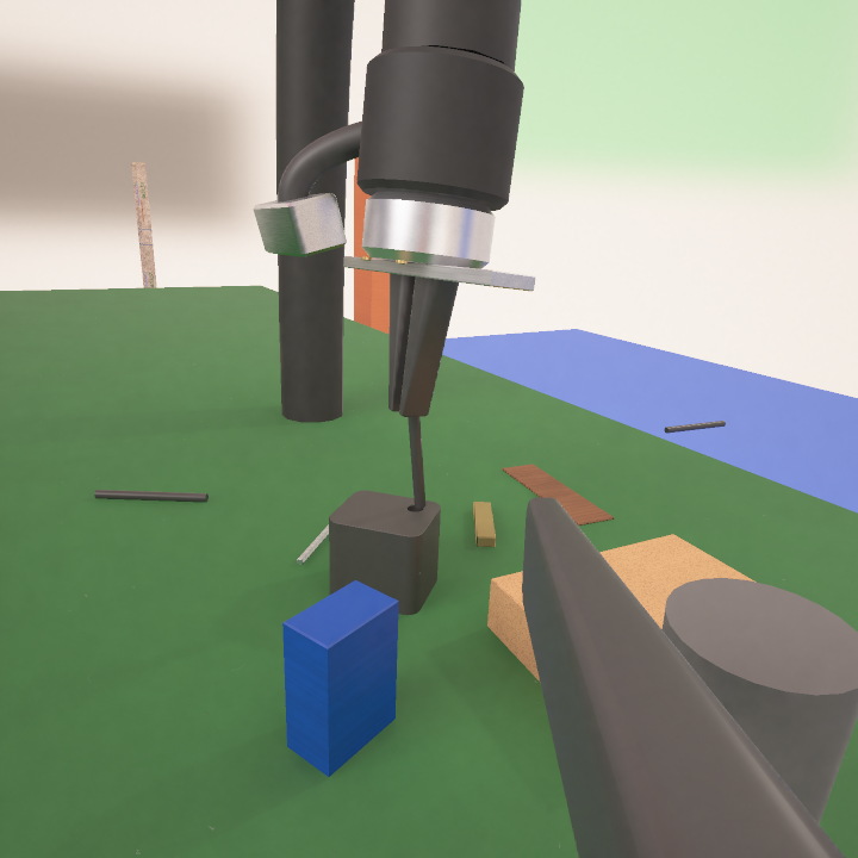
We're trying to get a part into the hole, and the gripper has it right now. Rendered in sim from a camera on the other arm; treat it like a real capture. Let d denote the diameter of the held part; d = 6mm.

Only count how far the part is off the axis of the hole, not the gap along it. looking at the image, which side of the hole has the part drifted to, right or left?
right

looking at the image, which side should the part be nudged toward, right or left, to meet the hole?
left

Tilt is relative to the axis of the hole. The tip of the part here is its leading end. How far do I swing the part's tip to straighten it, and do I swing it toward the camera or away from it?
6.9°, toward the camera

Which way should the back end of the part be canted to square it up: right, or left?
It should be canted right.

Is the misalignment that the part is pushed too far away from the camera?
Yes

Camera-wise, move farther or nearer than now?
Nearer
